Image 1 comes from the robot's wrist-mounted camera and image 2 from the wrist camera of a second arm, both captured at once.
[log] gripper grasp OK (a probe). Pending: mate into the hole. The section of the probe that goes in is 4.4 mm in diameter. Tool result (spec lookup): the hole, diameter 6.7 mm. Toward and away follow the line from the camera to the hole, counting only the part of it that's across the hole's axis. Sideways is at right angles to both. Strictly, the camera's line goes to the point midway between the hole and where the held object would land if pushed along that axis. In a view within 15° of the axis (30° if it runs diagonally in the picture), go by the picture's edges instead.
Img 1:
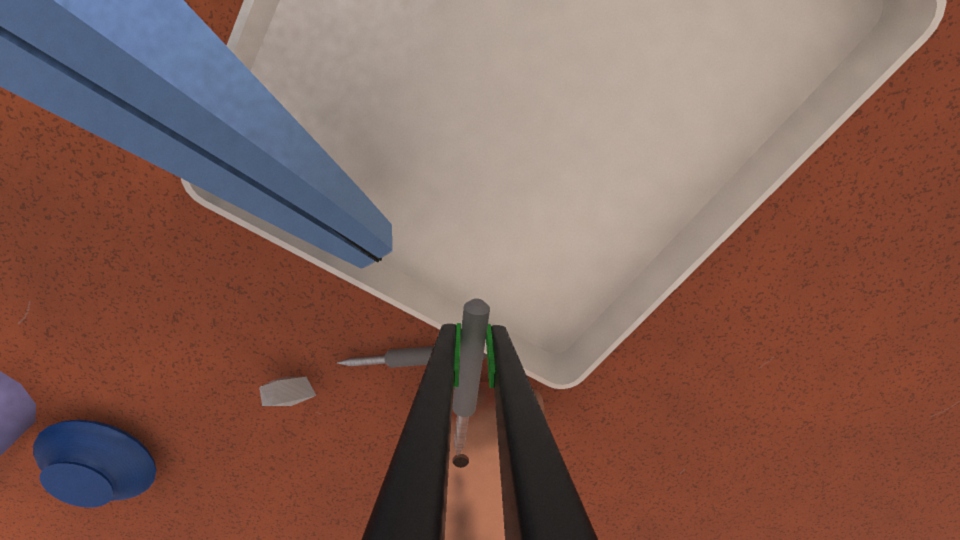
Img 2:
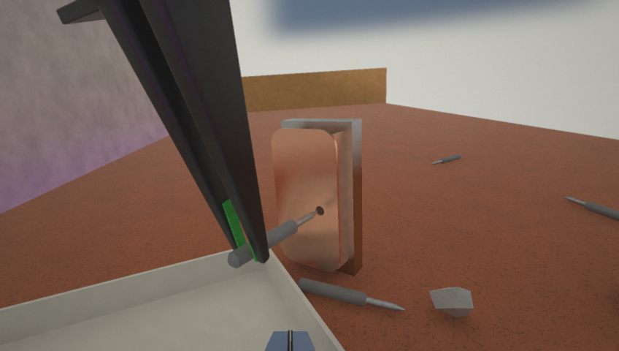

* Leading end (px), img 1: (457, 455)
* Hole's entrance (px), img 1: (460, 460)
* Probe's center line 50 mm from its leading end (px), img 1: (470, 356)
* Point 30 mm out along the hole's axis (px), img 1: (462, 405)
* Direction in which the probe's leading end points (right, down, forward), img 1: [-0.11, 0.87, 0.49]
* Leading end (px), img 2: (317, 211)
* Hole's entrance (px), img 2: (319, 210)
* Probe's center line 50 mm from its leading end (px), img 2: (262, 243)
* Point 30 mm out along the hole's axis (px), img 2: (293, 228)
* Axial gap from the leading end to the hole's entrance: 5 mm
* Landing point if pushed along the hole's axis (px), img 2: (321, 209)
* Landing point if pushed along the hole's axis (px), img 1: (457, 463)
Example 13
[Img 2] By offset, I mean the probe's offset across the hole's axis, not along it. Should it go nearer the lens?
No
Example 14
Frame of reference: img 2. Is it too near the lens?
Yes
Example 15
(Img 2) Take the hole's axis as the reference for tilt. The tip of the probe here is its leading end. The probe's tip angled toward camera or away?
toward
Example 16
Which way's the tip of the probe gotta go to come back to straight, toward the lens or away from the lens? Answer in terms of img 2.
Away
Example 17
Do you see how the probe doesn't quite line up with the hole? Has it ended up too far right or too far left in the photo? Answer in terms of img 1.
It's ended up too far left.
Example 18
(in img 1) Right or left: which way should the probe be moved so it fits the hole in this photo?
right
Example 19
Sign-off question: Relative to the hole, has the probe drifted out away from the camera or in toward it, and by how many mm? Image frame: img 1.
In toward the camera, 1 mm
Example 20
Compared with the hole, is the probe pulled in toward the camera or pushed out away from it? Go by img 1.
Pulled in
